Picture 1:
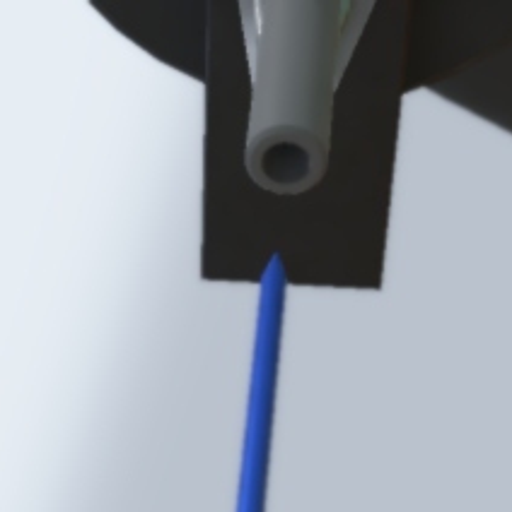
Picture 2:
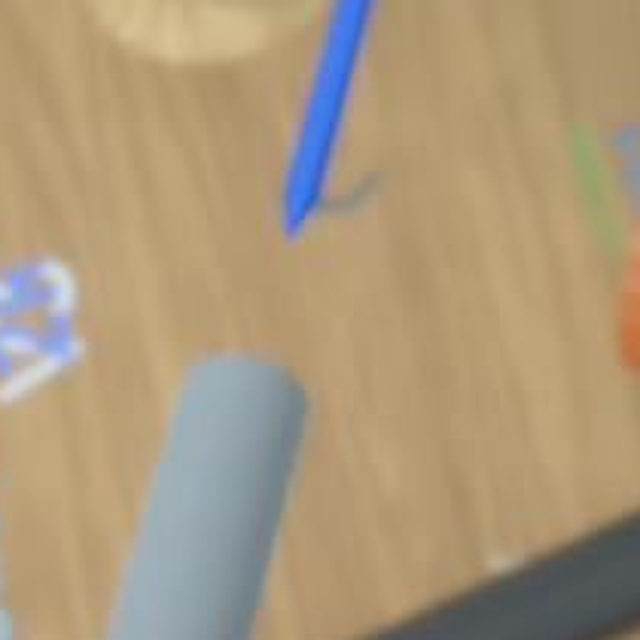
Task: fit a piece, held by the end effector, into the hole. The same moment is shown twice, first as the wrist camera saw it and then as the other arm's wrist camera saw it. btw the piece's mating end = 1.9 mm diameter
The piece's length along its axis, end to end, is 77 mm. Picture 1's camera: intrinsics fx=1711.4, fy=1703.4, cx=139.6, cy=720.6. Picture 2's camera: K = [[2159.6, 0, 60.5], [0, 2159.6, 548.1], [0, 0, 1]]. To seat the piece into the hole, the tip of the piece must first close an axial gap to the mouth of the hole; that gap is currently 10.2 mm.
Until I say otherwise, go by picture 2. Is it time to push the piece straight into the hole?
Yes. It's lined up and straight, so push it straight in.
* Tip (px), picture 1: (276, 254)
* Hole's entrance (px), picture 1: (285, 163)
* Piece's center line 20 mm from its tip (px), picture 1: (255, 458)
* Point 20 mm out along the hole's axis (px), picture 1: (266, 349)
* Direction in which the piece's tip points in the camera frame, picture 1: [0.11, -0.82, 0.56]
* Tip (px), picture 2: (289, 235)
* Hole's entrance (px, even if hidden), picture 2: (246, 390)
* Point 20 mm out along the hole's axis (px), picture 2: (326, 101)
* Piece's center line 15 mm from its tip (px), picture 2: (345, 34)
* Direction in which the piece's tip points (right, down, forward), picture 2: [-0.26, 0.81, -0.53]
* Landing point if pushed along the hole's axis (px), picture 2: (246, 390)
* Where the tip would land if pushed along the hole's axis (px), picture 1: (285, 163)
